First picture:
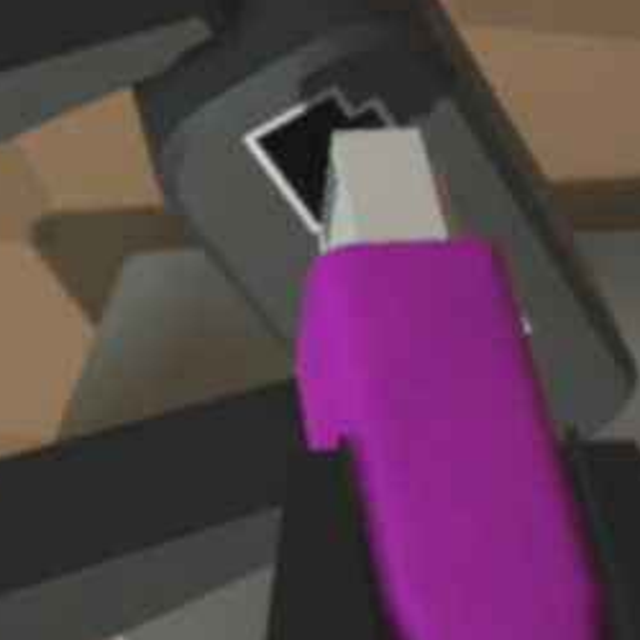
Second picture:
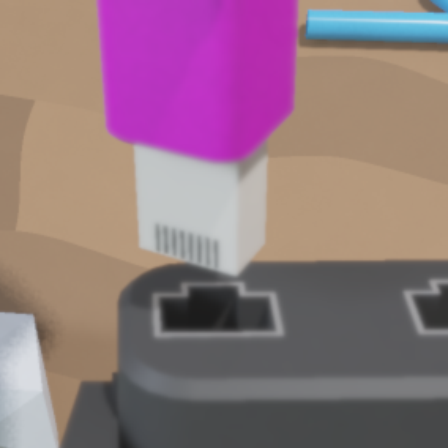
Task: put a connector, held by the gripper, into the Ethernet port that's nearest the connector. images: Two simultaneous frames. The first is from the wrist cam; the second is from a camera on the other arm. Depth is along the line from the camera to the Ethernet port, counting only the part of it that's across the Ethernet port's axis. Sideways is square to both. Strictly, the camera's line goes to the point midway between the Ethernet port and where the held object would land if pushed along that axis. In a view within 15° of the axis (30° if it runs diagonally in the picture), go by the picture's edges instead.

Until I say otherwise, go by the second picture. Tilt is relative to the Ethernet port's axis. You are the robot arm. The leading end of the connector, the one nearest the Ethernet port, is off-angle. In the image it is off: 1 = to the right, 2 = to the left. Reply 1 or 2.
1
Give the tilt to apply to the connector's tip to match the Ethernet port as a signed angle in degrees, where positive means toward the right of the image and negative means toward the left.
-2°
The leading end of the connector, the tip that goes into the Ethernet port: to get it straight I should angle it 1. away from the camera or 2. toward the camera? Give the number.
2
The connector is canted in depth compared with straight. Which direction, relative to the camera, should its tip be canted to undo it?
Toward the camera
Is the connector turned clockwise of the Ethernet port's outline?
Yes.
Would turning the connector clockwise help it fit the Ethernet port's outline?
No.
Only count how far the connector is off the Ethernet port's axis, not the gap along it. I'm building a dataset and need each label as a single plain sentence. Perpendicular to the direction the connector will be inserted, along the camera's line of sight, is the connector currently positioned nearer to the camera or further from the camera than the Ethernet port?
It is positioned further from the camera.
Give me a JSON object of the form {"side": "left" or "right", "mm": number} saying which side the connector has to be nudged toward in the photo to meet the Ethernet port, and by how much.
{"side": "right", "mm": 1.8}
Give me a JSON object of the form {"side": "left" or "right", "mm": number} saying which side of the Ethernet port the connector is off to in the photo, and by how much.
{"side": "left", "mm": 1.8}
